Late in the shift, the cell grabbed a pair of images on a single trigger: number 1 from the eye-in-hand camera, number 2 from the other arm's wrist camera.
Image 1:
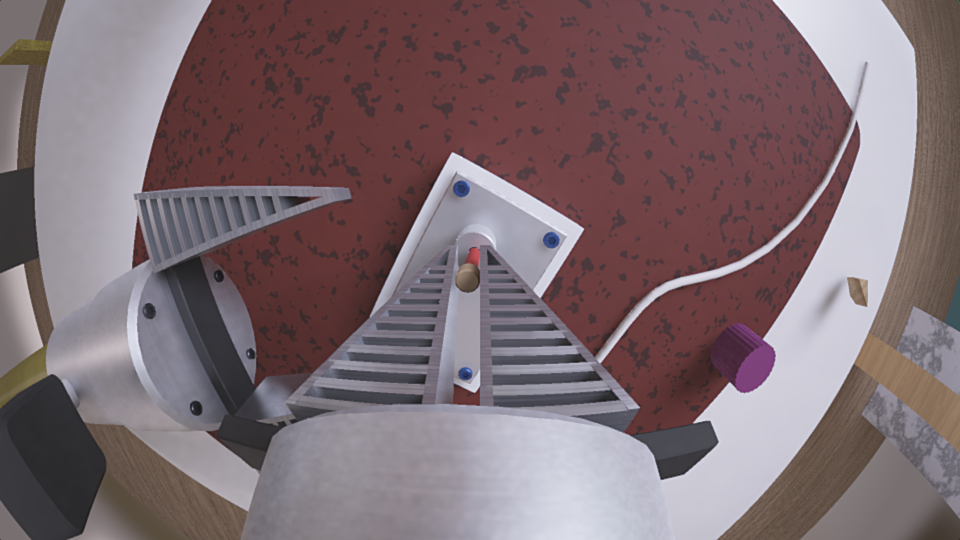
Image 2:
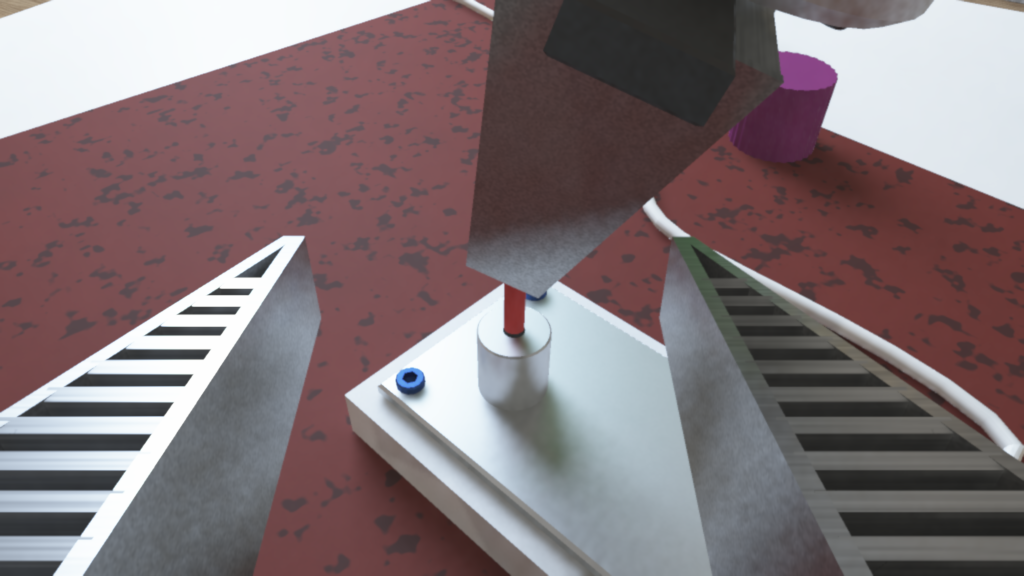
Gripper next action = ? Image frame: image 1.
It's lined up and straight, so push it straight in.
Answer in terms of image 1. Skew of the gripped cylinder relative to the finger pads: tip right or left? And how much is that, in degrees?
right, 3°
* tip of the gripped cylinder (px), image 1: (474, 253)
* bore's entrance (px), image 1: (474, 253)
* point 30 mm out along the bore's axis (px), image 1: (468, 278)
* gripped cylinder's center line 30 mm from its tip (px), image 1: (467, 279)
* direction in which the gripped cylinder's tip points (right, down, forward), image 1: [0.05, -0.29, 0.96]
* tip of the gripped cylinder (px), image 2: (514, 326)
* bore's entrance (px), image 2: (514, 329)
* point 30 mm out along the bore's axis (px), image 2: (516, 217)
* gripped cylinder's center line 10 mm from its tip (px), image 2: (514, 292)
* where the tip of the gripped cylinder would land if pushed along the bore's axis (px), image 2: (513, 329)
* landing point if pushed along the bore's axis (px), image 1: (474, 253)
